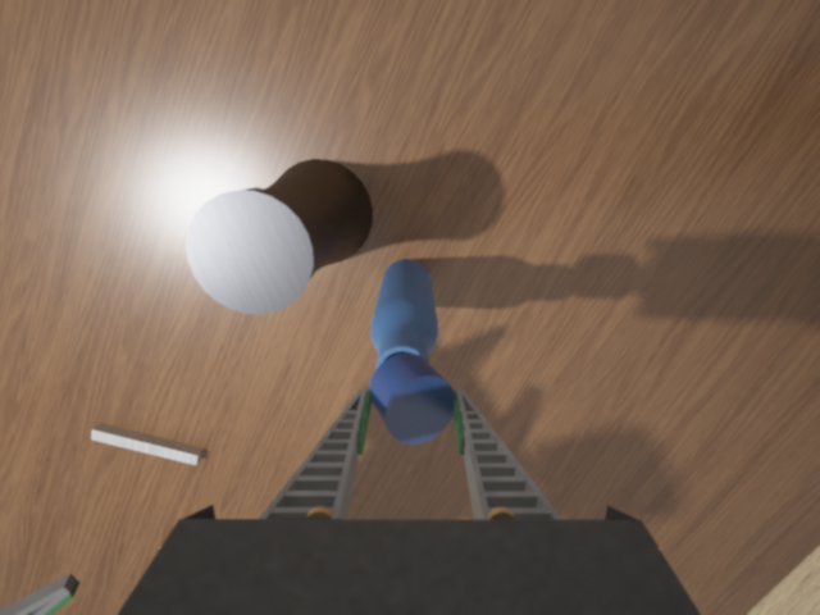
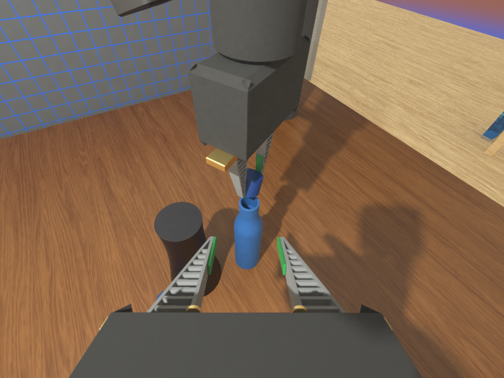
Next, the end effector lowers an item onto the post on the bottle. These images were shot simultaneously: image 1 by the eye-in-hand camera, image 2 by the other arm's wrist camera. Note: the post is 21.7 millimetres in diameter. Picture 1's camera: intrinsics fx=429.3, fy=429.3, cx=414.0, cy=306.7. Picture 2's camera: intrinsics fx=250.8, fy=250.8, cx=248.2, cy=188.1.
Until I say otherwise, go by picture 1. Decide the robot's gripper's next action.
Swing the item's rear end 22 degrees left, pivoting on its leading end. Shift the item 3.4 mm farther from the camera. Then guide it straight on.
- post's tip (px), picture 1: x=402, y=371
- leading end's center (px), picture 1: x=401, y=384
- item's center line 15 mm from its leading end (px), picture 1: x=417, y=405
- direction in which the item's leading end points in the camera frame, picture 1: [-0.38, -0.30, 0.88]
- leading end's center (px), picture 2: x=246, y=190
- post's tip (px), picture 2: x=249, y=202
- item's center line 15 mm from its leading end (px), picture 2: x=250, y=177
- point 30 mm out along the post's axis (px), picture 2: x=250, y=182
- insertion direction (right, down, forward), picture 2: [-0.02, 0.65, 0.76]
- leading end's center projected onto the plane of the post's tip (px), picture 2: x=246, y=200
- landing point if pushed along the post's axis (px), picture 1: x=402, y=363

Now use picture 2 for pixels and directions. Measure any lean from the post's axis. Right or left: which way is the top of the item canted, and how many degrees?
Right, 11 degrees

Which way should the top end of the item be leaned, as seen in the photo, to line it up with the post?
Left
